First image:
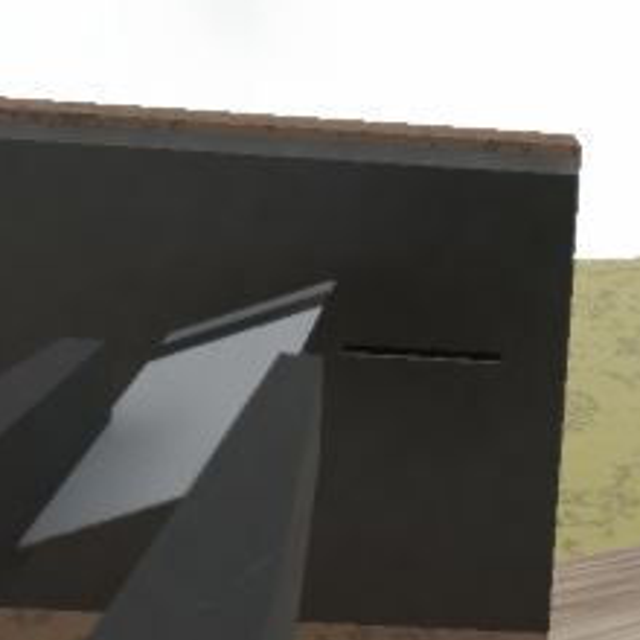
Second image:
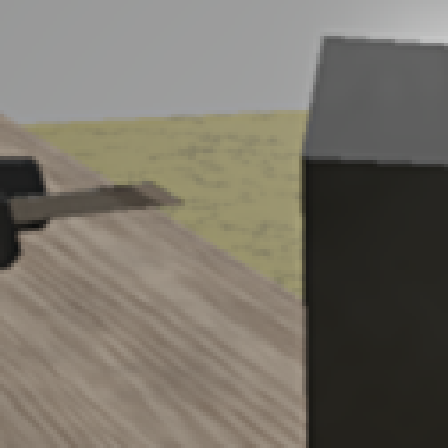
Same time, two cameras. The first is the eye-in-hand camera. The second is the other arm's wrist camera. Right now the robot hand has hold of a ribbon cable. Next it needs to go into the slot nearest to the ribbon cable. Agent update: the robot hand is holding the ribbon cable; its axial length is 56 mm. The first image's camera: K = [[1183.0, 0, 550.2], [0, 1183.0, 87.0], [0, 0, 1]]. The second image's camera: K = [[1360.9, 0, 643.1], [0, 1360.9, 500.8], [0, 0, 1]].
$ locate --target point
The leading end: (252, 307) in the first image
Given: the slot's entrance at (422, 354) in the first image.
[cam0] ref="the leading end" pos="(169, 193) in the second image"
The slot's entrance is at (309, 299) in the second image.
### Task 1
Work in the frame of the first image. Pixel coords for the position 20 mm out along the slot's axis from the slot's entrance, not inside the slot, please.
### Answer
(413, 386)

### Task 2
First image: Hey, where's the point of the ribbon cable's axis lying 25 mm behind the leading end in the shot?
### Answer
(203, 383)

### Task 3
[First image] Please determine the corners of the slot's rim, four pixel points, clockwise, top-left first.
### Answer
(343, 345), (501, 354), (500, 362), (342, 353)

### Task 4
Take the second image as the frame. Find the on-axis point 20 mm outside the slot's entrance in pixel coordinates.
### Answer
(202, 296)

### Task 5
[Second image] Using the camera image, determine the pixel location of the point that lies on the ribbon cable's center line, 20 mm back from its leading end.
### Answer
(68, 205)

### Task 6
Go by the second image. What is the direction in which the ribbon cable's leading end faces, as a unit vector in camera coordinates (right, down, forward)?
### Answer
[0.99, -0.14, 0.08]

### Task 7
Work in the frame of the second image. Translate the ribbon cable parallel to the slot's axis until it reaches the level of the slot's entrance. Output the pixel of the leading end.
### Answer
(312, 199)

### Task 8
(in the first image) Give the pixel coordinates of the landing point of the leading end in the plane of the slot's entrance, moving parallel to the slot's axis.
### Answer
(286, 271)

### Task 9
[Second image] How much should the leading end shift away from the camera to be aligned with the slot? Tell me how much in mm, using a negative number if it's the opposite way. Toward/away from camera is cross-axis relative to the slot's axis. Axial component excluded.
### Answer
-20

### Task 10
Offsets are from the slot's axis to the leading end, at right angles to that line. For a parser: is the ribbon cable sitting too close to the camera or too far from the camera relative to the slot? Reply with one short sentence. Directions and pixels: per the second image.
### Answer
It is too far from the camera.

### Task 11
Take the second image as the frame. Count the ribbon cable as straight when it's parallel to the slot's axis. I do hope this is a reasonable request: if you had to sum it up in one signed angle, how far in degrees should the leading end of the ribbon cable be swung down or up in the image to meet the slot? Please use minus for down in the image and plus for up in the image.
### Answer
-9°

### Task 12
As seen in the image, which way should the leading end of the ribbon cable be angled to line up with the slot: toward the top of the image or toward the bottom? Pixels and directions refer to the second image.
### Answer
bottom

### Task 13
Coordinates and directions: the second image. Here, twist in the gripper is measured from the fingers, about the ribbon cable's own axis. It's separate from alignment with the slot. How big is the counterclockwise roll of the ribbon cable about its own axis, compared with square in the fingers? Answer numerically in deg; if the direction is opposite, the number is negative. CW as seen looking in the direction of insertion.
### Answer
23

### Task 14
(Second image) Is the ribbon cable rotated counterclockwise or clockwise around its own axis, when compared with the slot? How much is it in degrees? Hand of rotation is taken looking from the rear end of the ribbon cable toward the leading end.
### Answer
23° counterclockwise

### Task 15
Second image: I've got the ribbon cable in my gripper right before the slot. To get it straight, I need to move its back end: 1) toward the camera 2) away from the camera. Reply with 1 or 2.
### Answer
1

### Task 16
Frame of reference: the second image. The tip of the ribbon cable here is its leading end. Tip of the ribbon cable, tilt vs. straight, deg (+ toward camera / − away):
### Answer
5°
